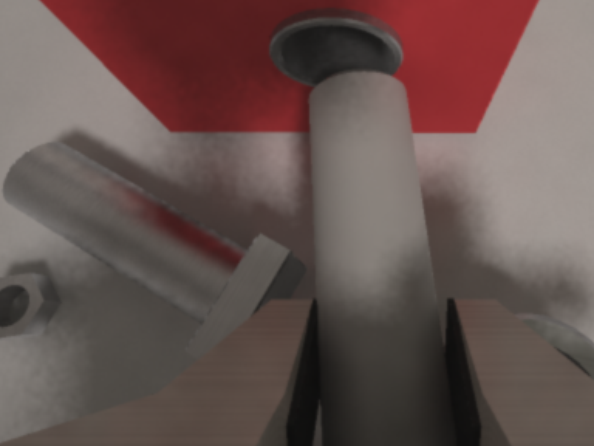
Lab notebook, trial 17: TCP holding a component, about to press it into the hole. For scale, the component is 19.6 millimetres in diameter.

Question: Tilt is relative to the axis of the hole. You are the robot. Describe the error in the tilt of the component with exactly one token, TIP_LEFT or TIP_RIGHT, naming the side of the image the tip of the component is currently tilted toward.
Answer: TIP_LEFT
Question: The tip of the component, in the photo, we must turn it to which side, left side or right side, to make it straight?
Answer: right
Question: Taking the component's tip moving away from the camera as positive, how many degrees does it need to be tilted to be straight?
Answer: -3°
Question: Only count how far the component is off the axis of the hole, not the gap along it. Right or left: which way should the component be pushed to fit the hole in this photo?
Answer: It should be pushed to the left.
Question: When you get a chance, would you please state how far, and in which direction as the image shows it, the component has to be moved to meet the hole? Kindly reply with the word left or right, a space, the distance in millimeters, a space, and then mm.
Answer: left 4.2 mm
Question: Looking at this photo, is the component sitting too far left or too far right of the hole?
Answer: It's sitting too far right.
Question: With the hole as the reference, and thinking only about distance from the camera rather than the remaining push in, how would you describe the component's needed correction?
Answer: Closer to the camera
